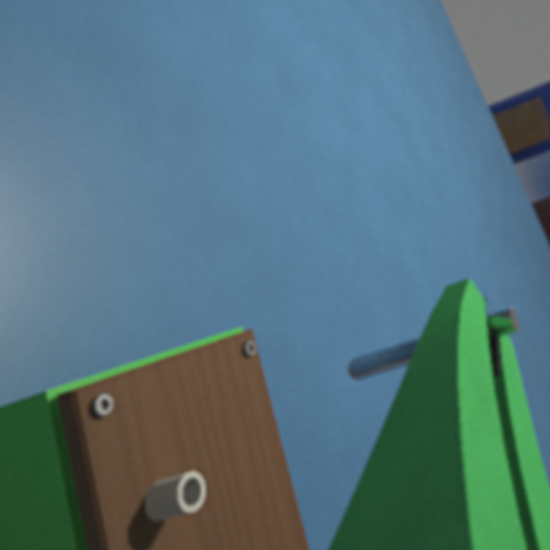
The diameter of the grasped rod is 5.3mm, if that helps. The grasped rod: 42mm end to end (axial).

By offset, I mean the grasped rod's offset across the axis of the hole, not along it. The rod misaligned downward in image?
No
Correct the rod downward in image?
Yes
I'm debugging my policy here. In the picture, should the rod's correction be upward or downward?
Downward
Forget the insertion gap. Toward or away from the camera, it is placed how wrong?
Too far away from the camera
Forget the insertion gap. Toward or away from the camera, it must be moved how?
Toward the camera
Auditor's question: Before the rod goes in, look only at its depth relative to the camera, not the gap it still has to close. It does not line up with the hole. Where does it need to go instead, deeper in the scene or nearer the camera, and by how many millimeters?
Nearer the camera, 7 mm
